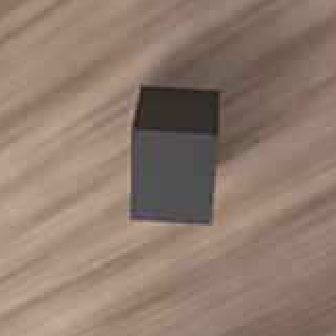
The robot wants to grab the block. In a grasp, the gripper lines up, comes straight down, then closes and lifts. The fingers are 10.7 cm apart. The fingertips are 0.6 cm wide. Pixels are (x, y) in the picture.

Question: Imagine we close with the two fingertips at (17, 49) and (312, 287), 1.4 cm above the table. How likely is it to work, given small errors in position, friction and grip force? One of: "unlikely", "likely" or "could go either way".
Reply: could go either way
